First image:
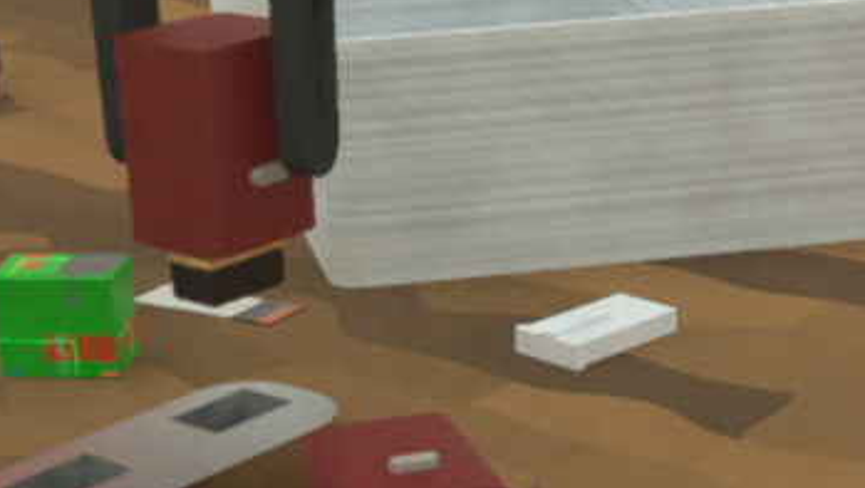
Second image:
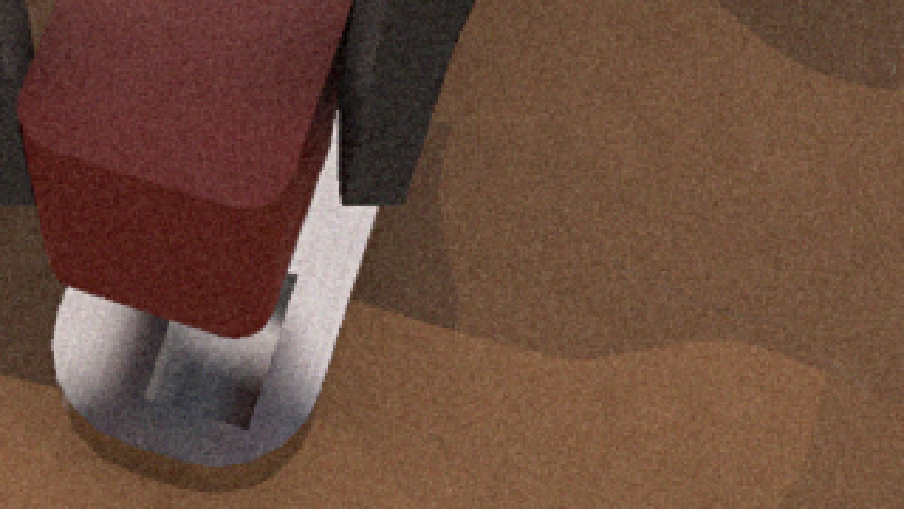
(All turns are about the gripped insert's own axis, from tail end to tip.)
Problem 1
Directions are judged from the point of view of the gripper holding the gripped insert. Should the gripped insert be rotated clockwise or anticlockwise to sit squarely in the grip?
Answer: Anticlockwise
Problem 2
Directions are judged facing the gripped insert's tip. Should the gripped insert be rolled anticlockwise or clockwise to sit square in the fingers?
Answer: Clockwise
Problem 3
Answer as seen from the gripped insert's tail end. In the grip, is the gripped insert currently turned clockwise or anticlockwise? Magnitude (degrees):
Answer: 18.8 degrees clockwise
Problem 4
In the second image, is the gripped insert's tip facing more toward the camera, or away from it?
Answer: Away
